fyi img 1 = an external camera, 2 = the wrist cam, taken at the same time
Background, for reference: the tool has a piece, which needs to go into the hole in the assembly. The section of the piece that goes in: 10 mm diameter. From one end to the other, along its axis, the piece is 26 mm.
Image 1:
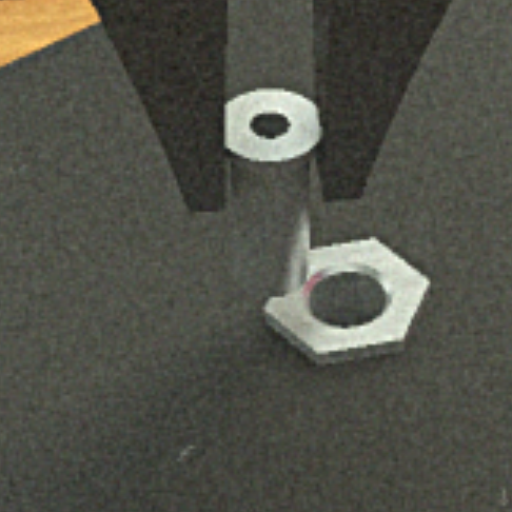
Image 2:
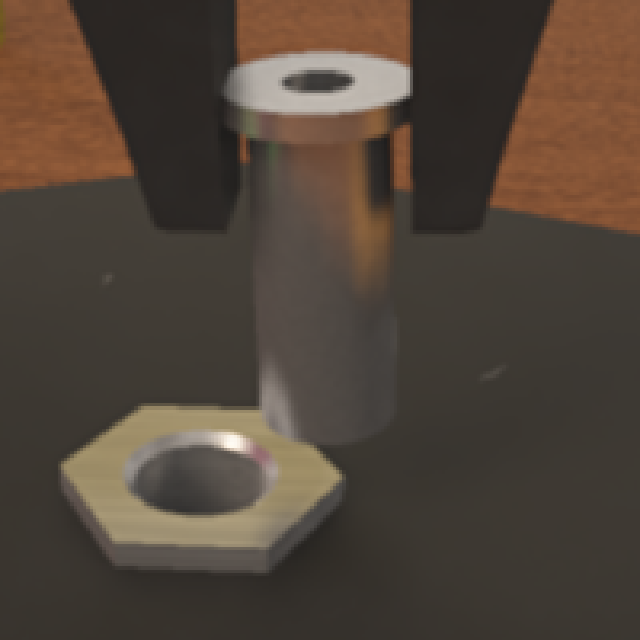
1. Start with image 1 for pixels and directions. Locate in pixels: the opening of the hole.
[347, 295]

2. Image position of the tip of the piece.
[270, 271]

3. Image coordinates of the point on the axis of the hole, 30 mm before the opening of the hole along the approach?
[334, 128]

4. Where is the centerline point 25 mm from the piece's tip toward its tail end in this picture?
[270, 128]

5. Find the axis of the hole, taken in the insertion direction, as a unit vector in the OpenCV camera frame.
[0.03, 0.73, 0.68]

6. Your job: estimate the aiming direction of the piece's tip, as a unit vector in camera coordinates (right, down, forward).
[-0.03, 0.74, 0.67]

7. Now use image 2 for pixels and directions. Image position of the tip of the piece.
[328, 409]

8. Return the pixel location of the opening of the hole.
[200, 471]

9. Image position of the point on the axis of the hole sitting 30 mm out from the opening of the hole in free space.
[198, 101]

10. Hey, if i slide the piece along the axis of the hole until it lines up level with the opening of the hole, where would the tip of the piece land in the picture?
[325, 479]

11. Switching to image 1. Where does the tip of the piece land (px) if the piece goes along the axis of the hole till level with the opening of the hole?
[273, 305]

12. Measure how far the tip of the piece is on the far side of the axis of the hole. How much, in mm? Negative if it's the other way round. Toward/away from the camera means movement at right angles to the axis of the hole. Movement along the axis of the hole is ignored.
-0.7

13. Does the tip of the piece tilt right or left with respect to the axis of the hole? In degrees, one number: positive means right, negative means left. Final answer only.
-3

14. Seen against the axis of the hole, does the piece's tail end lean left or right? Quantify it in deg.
Right, 3 degrees

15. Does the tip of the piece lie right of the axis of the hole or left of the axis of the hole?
Left

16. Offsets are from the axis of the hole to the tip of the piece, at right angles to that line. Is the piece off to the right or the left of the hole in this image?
The left

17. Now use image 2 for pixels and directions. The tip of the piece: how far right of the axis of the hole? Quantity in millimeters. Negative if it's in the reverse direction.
9.7

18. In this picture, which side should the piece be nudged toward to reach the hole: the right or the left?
It should be nudged toward the left.
